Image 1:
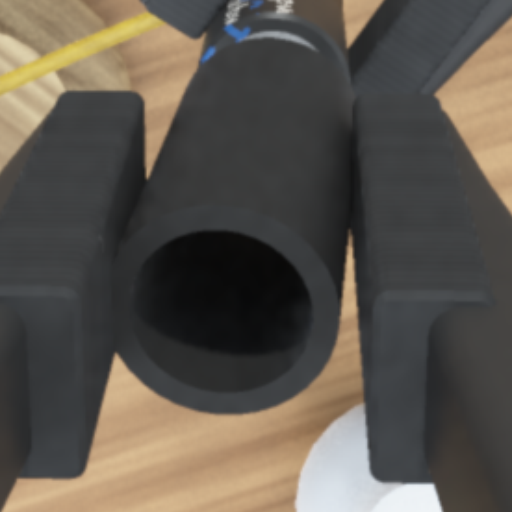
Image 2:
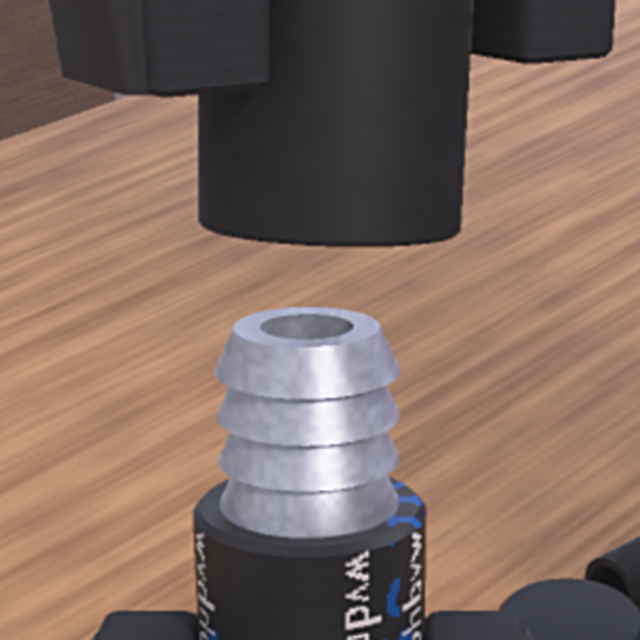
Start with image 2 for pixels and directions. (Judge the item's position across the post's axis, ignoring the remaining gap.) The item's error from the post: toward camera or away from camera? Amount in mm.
Toward camera, 3.2 mm.
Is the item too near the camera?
Yes
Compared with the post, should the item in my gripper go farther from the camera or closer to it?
It should go farther from the camera.
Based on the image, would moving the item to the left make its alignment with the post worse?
No
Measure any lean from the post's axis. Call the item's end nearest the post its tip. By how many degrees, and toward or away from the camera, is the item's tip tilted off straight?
5 degrees, toward the camera.
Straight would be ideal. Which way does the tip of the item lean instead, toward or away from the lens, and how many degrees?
Toward the lens, 5°
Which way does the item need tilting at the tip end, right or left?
Right
